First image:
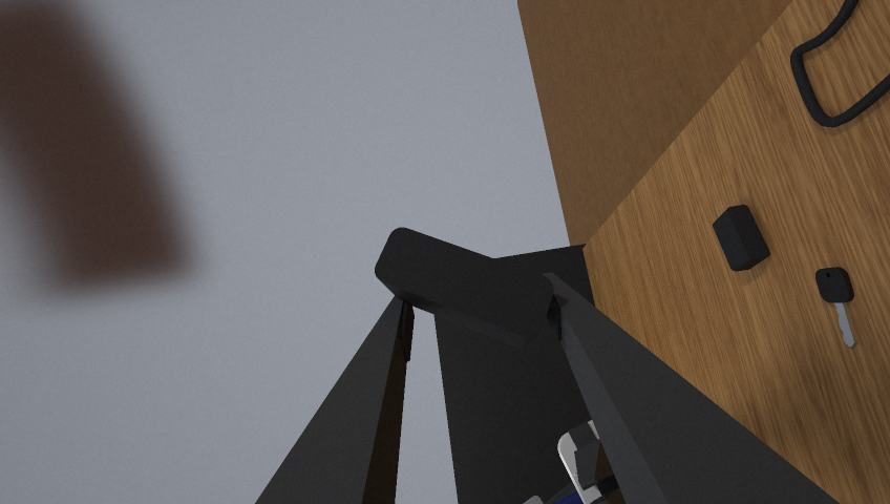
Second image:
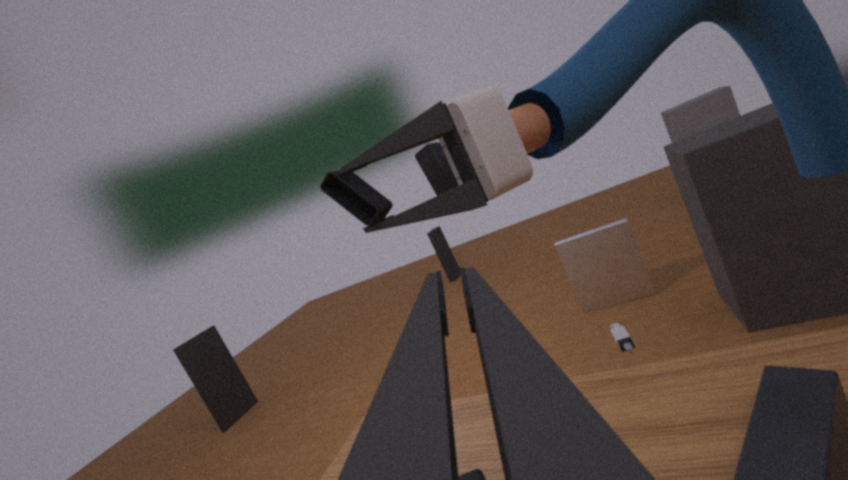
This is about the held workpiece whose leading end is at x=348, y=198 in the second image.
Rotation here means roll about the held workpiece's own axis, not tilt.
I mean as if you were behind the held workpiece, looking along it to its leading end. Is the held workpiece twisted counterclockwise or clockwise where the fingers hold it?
clockwise
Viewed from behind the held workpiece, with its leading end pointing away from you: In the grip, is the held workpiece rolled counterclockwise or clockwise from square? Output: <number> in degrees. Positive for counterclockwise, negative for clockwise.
-29
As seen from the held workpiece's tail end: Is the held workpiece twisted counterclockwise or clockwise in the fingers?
clockwise
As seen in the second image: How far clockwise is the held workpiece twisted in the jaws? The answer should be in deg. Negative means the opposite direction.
-29
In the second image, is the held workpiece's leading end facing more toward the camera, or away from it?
toward
